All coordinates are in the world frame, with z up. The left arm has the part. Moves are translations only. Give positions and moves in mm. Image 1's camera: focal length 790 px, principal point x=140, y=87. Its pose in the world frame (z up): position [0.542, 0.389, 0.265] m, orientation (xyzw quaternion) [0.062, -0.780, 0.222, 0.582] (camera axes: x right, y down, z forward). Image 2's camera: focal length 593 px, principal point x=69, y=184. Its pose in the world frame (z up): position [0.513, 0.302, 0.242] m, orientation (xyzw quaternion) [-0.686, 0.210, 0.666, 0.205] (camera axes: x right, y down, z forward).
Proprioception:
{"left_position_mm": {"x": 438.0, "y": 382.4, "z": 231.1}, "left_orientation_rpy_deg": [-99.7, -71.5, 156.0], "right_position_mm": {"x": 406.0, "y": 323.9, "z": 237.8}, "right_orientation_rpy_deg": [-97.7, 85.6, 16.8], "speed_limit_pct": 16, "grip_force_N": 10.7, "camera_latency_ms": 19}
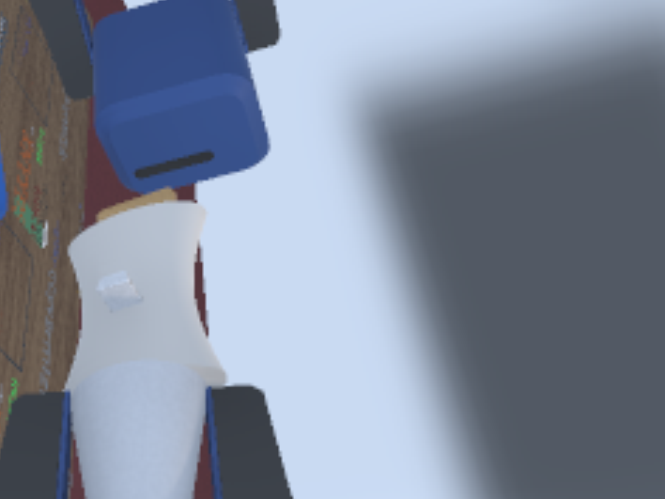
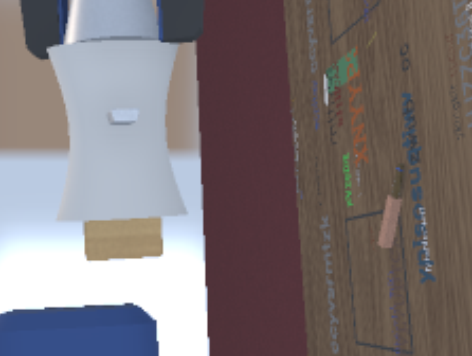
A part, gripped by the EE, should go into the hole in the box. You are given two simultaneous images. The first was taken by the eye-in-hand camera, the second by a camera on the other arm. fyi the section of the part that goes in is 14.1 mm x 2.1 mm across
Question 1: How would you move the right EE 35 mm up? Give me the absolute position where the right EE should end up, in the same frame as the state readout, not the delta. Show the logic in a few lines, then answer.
Now at {"x": 406.0, "y": 323.9, "z": 237.8}
Move by {"x": 0.0, "y": 0.0, "z": 35.0}
x: 406.0 + 0.0 = 406.0
y: 323.9 + 0.0 = 323.9
z: 237.8 + 35.0 = 272.8
Answer: {"x": 406.0, "y": 323.9, "z": 272.8}
